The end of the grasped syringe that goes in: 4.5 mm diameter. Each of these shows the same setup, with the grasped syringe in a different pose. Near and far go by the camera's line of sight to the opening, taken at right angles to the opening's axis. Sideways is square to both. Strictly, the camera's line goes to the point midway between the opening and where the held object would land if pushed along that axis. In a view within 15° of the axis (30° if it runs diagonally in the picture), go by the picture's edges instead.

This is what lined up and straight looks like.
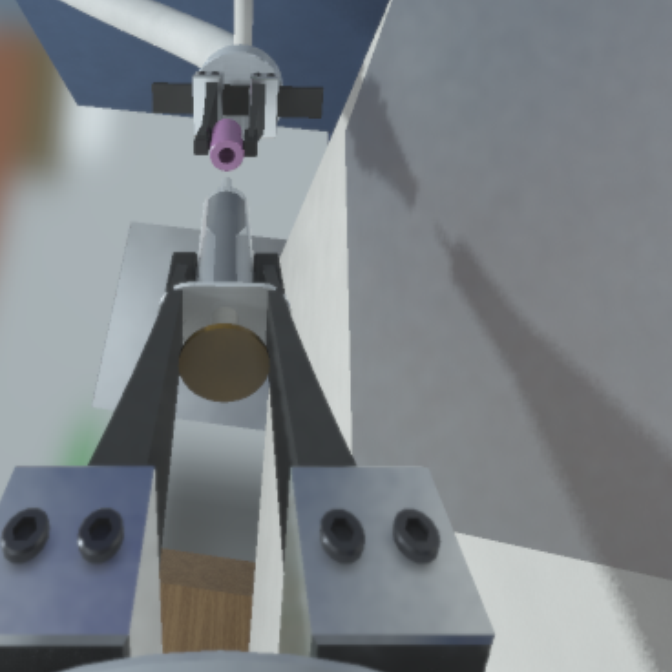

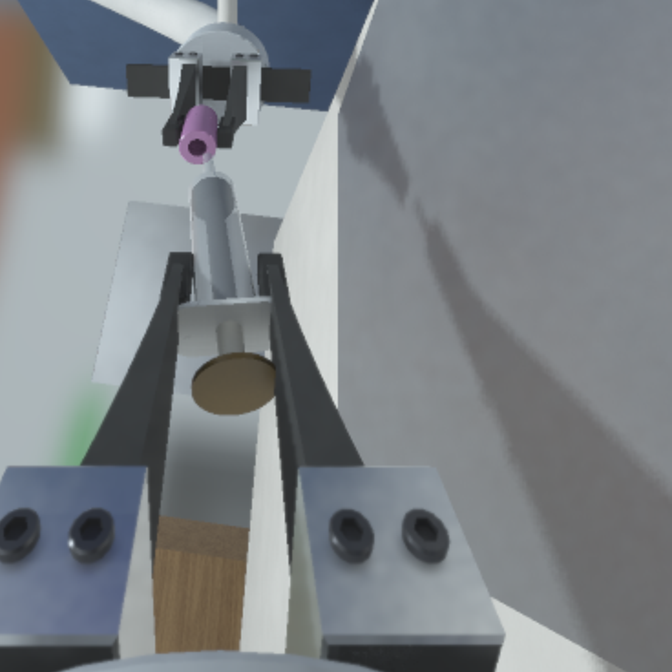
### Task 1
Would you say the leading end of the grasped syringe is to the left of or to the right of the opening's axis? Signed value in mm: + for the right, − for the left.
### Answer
4.5

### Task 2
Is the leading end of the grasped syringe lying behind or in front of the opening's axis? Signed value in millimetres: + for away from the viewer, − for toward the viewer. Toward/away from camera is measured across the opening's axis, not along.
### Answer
-1.1

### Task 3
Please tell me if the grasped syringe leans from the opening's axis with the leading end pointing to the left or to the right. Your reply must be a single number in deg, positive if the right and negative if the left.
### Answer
-6.9

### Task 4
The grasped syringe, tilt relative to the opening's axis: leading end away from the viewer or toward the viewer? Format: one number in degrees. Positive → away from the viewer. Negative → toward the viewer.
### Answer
-7.0
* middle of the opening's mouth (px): (197, 147)

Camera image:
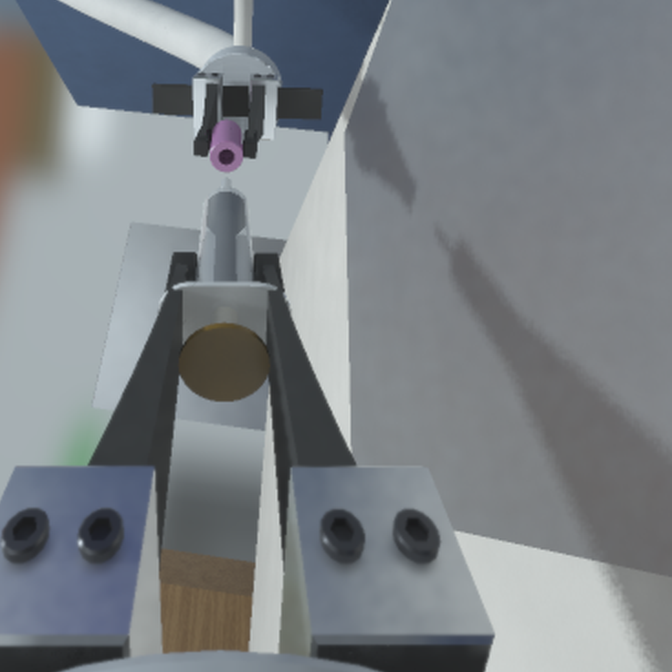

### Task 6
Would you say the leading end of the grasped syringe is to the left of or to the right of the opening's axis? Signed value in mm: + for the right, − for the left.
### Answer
0.0

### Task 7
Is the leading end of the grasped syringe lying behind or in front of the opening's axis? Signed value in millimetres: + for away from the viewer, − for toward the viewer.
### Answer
-0.9

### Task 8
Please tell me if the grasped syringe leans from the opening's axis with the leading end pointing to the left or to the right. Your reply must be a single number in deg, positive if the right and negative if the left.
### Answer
0.0

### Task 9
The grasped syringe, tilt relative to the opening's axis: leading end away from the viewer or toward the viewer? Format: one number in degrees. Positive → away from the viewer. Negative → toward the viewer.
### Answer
0.1
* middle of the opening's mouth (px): (226, 157)

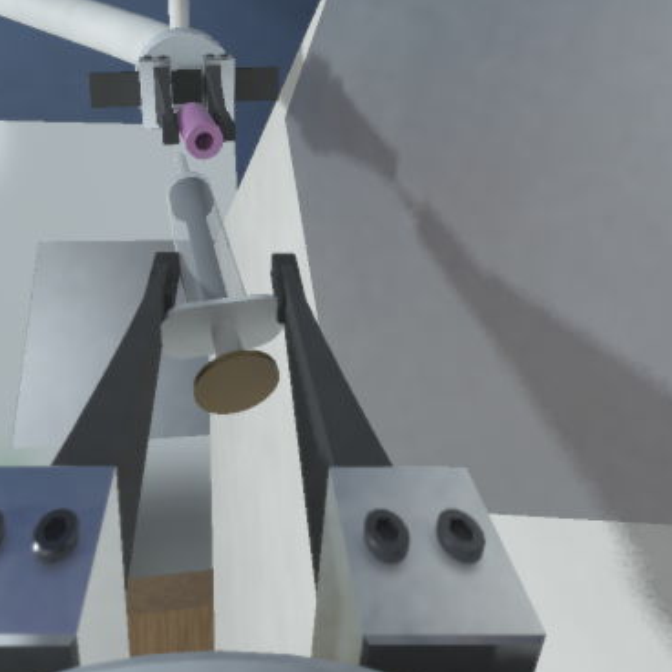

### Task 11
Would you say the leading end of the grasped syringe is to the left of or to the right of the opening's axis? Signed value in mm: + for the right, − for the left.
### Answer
-10.8

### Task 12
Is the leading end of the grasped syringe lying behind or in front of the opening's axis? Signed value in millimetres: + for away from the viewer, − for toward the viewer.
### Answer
0.3

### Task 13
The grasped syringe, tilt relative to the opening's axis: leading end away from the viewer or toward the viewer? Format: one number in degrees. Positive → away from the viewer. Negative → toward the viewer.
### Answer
-10.6
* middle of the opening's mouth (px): (204, 141)

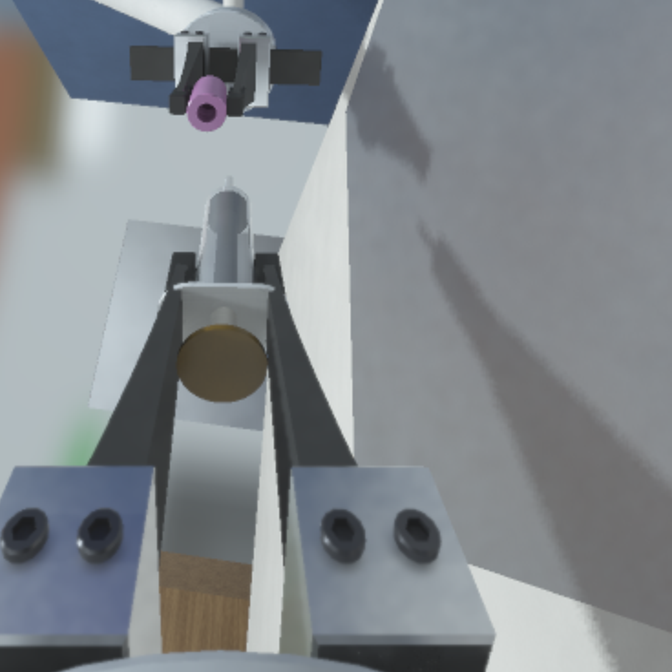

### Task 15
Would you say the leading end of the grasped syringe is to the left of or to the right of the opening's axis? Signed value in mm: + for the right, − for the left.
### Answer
10.4

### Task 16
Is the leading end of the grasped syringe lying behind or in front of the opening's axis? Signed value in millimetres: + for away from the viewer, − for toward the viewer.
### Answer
26.5

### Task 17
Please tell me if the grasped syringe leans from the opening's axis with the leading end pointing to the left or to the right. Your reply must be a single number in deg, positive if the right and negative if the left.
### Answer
0.9

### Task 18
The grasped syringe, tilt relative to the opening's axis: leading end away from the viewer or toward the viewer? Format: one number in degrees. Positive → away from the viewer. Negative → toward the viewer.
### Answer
-0.4
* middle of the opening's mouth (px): (206, 113)

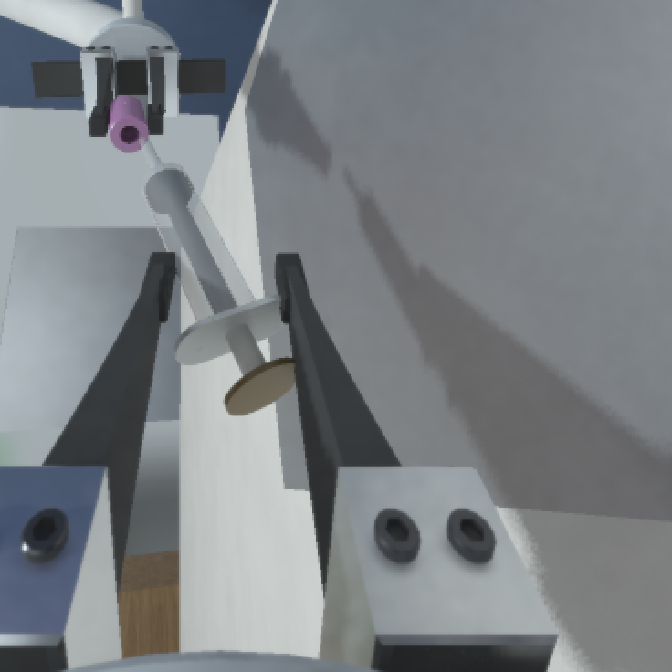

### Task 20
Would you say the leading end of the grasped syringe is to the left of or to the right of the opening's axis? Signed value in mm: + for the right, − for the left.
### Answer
5.0

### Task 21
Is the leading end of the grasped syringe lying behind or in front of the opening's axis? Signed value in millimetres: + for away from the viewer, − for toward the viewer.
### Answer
-2.0

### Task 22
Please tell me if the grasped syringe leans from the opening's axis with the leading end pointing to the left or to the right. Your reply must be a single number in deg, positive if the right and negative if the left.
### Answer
-9.5

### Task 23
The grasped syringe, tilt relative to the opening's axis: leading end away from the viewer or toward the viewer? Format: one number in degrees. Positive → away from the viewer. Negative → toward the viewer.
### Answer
-19.5
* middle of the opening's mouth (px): (129, 134)

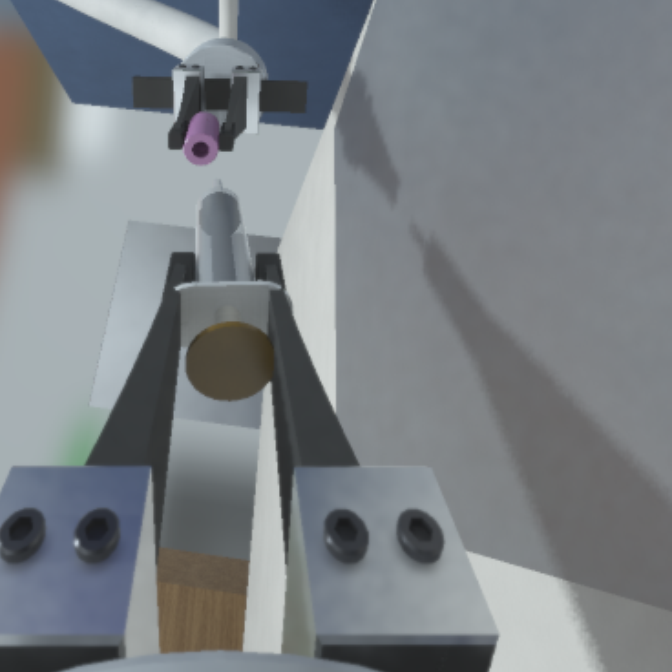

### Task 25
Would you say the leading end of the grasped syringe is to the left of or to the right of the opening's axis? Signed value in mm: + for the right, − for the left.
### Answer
8.1

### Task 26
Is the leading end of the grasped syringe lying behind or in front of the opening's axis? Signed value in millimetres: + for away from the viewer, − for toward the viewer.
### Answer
4.5

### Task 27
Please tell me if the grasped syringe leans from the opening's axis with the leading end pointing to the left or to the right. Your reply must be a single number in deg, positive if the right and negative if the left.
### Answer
-3.0

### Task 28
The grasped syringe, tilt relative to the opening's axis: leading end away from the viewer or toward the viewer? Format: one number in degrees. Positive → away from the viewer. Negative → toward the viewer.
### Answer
1.0
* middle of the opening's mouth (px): (200, 149)

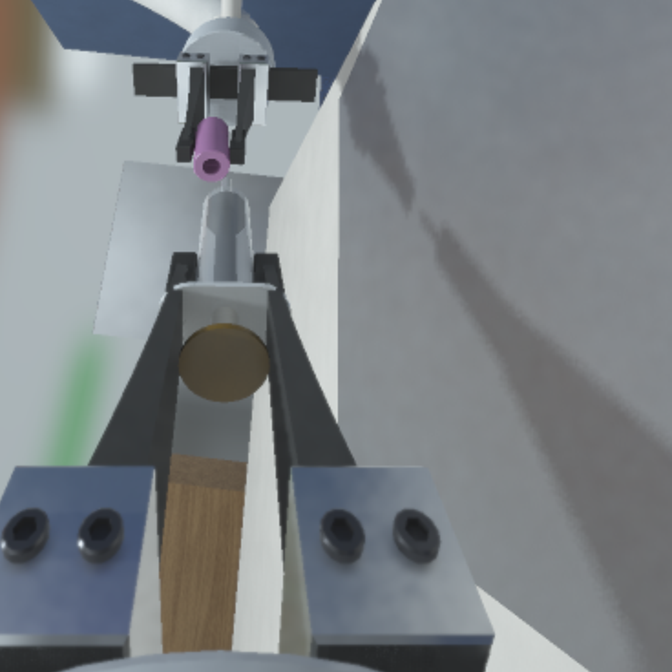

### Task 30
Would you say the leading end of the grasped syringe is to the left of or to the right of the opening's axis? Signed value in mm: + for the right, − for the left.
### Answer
6.1

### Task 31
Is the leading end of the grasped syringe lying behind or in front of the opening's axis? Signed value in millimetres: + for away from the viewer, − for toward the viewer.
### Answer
0.0

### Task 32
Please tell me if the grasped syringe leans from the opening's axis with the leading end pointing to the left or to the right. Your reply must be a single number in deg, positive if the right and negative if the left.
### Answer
1.0

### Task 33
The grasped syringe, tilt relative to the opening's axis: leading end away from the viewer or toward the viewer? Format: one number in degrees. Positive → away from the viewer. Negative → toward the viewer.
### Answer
7.9
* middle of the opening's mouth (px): (211, 166)
